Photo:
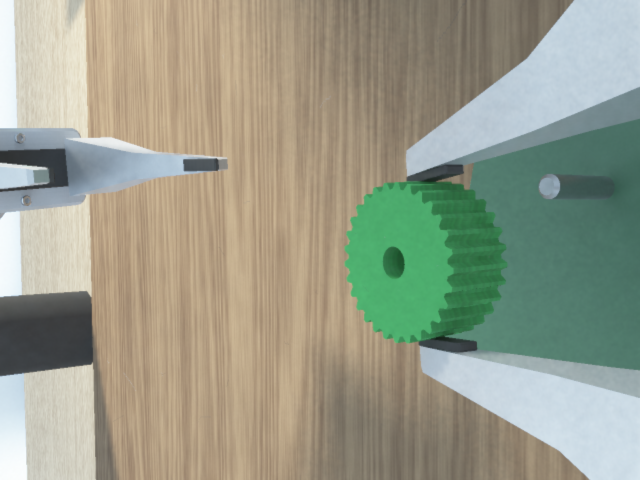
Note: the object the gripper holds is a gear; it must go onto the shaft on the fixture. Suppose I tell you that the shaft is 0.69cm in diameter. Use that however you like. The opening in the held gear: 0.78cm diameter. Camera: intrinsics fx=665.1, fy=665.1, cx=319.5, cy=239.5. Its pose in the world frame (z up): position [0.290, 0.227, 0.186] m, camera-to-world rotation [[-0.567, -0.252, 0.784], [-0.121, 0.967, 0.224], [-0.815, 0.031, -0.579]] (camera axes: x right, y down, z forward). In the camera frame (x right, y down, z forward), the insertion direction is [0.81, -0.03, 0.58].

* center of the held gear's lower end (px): (446, 257)
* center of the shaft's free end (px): (546, 186)
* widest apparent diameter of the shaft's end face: 18 px
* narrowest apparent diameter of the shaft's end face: 15 px
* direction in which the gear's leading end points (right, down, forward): [0.81, -0.06, 0.58]
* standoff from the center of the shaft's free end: 31.6 mm
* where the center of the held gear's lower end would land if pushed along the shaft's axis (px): (526, 252)
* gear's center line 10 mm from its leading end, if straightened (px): (417, 259)
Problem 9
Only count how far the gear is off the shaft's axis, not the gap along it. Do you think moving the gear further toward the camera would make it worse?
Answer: No
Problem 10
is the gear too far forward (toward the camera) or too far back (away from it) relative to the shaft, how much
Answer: too far back, 7.0 mm
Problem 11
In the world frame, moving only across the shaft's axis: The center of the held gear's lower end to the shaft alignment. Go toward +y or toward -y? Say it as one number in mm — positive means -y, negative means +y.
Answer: 19.1
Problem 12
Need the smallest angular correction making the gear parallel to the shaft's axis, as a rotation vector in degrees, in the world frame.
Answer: [1, 0, 0]
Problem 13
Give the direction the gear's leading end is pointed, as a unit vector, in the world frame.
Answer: [0.01, -0.02, -1.00]
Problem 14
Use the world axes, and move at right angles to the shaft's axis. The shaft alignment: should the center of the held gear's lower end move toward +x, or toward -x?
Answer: -x
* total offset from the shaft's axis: 19.2 mm
